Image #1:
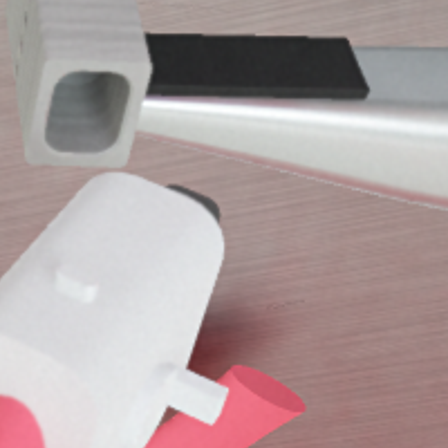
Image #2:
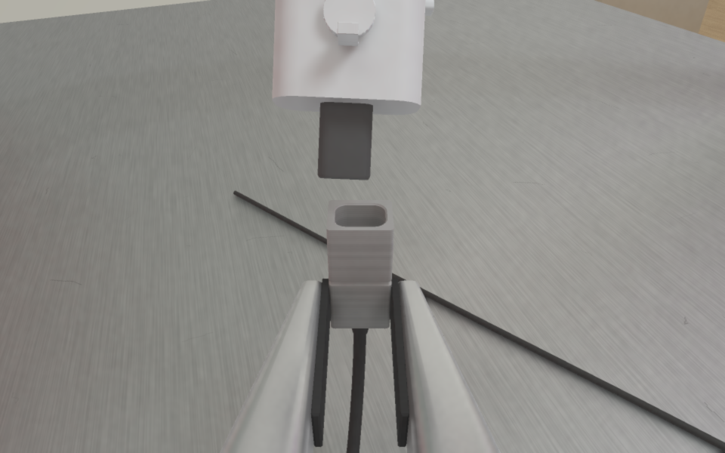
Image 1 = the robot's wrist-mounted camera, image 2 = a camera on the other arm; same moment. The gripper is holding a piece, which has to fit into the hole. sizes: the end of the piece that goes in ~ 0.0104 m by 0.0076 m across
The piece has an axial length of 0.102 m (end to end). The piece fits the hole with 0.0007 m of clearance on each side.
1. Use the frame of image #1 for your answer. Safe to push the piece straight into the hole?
Not yet. Swing the piece's tail end 29° to the right and 15° further from the camera, pivoting on its tip. Shift the piece 8 mm to the left and 7 mm nearer to the camera. Then slide it straight in.
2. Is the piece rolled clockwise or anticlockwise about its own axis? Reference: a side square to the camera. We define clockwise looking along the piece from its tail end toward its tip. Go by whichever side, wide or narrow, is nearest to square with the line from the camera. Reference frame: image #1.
anticlockwise
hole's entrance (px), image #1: (86, 115)
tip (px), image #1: (183, 226)
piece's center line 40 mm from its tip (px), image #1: (20, 431)
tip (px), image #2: (343, 178)
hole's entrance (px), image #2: (360, 214)
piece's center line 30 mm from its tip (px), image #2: (349, 26)
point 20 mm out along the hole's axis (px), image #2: (360, 136)
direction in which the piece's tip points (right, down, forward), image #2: [-0.04, 1.00, 0.04]
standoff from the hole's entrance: 16 mm
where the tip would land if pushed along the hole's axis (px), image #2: (345, 240)
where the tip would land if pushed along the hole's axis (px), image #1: (163, 140)
